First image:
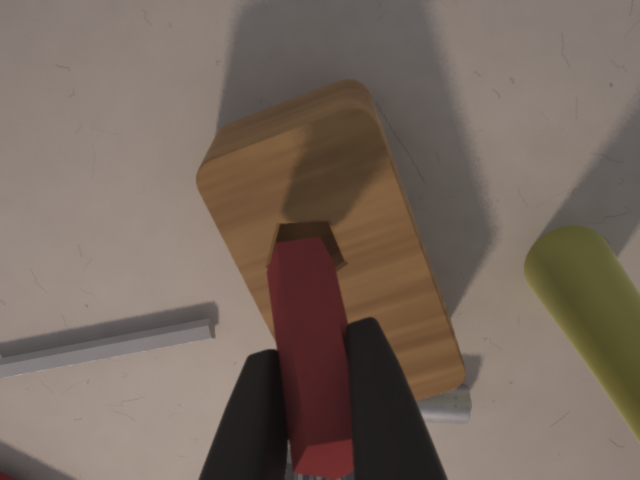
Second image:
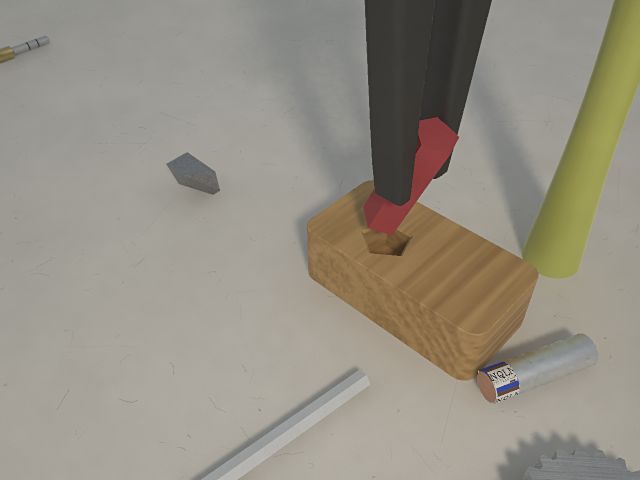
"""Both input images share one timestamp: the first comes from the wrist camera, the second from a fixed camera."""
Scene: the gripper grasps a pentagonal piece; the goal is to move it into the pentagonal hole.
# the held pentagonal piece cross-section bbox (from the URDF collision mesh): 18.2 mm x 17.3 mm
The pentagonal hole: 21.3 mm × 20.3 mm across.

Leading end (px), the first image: (299, 260)
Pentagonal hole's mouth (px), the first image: (306, 253)
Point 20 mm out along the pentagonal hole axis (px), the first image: (303, 290)
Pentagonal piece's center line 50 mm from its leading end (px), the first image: (331, 434)
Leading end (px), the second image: (381, 217)
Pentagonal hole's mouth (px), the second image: (386, 239)
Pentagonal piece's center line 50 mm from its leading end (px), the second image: (430, 144)
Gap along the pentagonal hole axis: 10 mm
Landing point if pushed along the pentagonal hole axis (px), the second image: (380, 235)
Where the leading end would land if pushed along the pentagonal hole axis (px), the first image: (301, 242)

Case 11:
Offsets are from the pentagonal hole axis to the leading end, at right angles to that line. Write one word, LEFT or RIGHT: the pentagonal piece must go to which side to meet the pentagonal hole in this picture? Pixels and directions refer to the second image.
RIGHT

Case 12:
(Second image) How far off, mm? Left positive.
3 mm

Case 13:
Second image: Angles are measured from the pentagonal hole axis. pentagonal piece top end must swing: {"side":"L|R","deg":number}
{"side":"L","deg":18}

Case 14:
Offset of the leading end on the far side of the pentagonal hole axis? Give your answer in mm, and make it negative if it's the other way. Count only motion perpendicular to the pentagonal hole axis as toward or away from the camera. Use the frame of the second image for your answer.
2

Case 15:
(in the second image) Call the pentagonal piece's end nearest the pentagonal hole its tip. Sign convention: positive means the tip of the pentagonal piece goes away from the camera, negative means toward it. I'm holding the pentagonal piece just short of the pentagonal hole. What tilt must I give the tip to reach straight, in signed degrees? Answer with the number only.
-11

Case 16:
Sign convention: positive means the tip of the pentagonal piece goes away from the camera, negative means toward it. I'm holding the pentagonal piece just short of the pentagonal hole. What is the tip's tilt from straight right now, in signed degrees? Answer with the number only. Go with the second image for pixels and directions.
11

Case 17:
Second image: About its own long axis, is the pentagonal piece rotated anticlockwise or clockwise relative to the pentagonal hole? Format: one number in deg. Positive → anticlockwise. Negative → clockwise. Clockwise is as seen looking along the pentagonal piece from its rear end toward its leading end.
0
